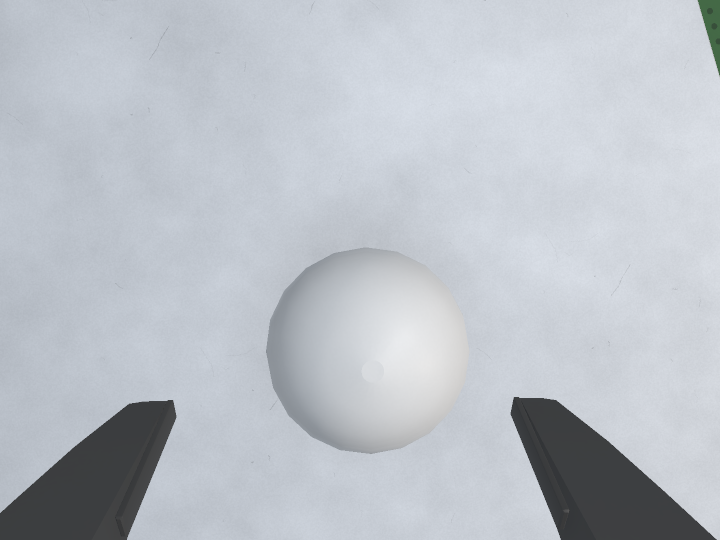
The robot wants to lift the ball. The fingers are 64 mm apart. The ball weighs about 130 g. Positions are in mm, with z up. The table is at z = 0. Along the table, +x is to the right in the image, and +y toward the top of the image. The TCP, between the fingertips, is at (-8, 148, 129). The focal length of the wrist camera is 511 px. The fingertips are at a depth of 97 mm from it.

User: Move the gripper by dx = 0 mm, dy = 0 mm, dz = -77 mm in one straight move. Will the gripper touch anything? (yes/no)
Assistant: yes

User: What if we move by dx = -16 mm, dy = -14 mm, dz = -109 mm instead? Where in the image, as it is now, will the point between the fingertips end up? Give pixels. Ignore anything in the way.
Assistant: (304, 357)
